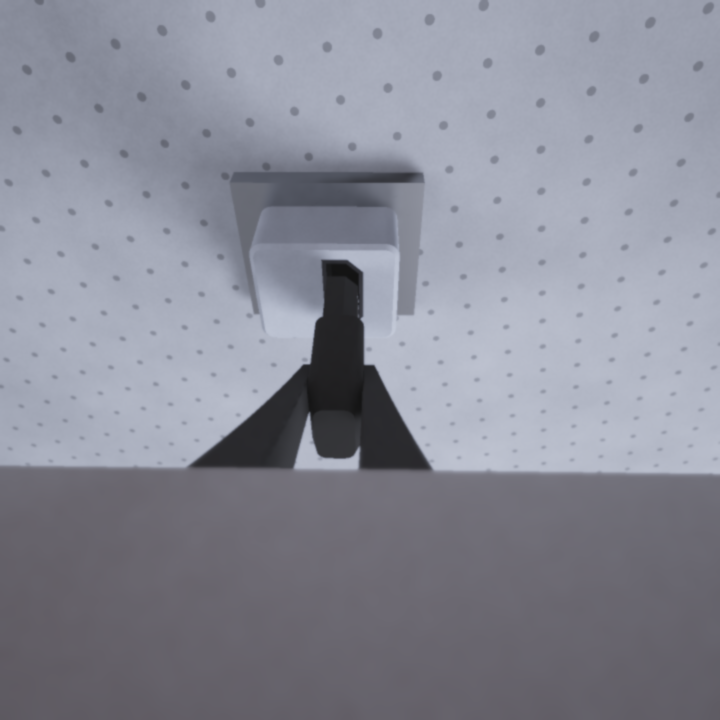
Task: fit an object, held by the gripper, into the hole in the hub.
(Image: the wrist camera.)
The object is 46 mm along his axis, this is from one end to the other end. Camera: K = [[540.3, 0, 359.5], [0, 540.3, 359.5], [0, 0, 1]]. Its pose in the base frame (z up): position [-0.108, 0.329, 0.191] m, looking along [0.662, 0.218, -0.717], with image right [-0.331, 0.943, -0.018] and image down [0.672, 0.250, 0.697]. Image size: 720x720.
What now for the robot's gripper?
It's lined up and straight, so guide it straight in.

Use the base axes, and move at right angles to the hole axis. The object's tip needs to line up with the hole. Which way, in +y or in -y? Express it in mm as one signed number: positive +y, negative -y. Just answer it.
0

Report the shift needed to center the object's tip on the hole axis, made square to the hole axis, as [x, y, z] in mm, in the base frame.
[-0.2, -0.3, 0.0]

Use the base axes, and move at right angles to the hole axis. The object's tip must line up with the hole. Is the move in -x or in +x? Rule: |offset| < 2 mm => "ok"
ok

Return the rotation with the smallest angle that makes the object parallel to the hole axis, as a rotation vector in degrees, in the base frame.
[0, 0, 0]
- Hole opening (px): (343, 295)
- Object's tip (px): (343, 306)
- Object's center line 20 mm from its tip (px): (340, 355)
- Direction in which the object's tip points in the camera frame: [0.02, -0.69, 0.72]
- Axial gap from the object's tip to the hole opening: 5 mm
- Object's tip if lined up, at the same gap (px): (342, 306)
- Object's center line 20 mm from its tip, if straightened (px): (340, 355)
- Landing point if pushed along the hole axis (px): (344, 295)
